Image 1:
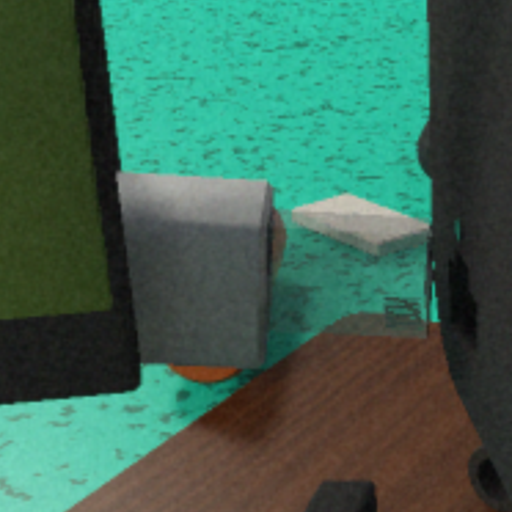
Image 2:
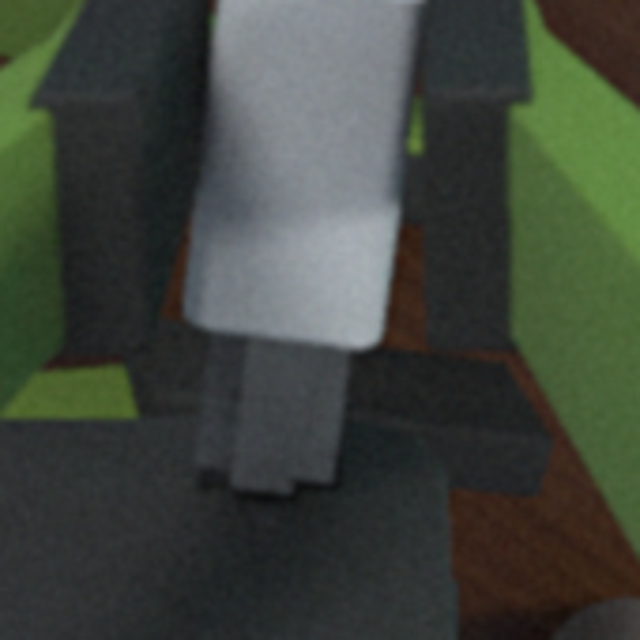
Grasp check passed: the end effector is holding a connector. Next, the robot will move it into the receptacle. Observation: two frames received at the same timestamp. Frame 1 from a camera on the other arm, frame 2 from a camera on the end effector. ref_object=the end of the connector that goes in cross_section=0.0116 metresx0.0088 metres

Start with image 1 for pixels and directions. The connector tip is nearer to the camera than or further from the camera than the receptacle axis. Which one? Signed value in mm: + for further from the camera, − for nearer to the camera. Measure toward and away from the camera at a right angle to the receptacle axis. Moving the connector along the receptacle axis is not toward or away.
-1
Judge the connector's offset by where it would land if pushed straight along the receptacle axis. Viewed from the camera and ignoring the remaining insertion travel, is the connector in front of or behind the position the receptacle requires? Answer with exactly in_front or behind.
in_front
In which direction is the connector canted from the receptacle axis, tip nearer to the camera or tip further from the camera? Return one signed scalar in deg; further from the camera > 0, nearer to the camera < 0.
-6
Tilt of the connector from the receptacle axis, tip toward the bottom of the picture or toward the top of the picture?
Down
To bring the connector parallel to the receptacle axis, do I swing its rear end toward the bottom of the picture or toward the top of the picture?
Down
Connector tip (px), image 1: [428, 282]
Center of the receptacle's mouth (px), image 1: [462, 314]
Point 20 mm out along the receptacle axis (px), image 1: [255, 333]
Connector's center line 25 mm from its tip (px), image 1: [160, 267]
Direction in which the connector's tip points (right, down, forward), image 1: [0.99, 0.04, 0.13]
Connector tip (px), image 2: [265, 454]
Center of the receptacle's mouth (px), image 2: [270, 469]
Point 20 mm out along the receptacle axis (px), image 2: [261, 254]
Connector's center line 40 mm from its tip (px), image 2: [321, 21]
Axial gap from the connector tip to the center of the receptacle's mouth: 3 mm
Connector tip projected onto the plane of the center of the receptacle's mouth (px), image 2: [267, 489]
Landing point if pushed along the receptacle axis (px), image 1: [462, 279]
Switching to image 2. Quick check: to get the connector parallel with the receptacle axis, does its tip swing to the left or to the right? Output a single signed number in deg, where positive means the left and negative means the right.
-8
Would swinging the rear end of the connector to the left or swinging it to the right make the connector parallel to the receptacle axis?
Left
